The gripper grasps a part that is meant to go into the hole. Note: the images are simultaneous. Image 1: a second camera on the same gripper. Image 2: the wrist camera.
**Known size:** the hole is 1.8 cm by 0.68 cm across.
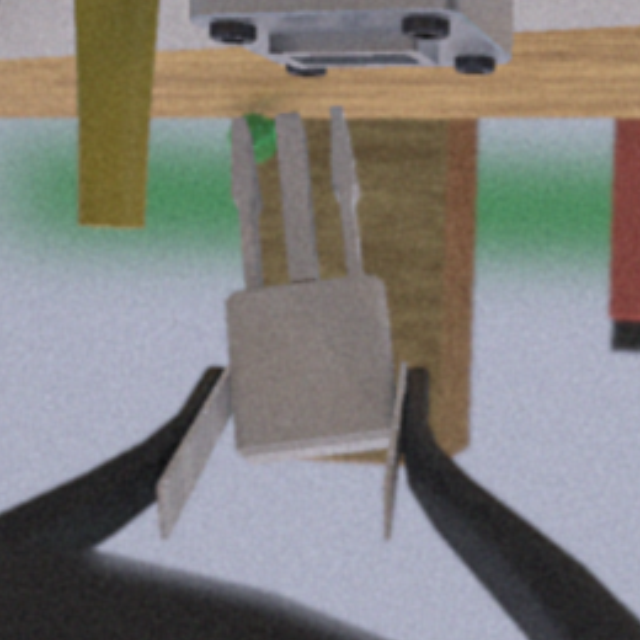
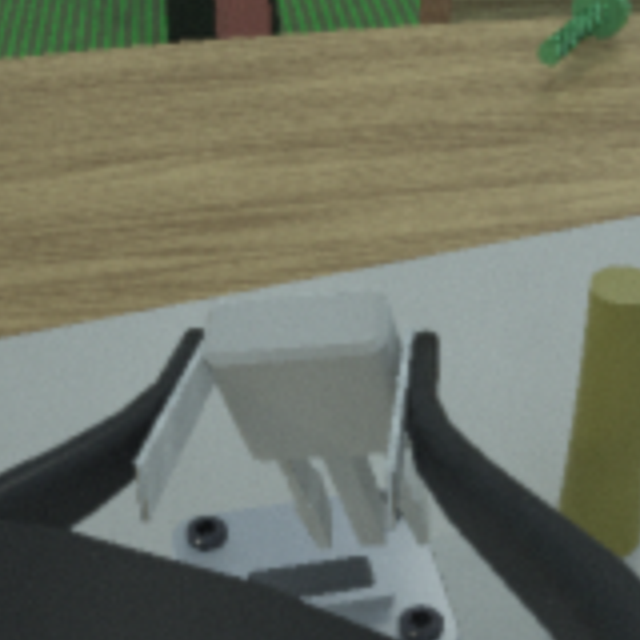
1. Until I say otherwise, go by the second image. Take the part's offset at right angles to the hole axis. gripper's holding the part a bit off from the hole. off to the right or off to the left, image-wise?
to the right

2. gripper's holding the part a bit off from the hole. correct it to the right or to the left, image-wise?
to the left

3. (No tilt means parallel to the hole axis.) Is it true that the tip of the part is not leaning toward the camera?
Yes

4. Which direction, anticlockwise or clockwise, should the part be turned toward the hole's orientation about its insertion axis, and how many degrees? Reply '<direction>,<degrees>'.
anticlockwise,16

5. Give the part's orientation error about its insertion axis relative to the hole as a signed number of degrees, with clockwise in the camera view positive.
16°

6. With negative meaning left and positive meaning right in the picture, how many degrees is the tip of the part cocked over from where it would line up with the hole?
11°
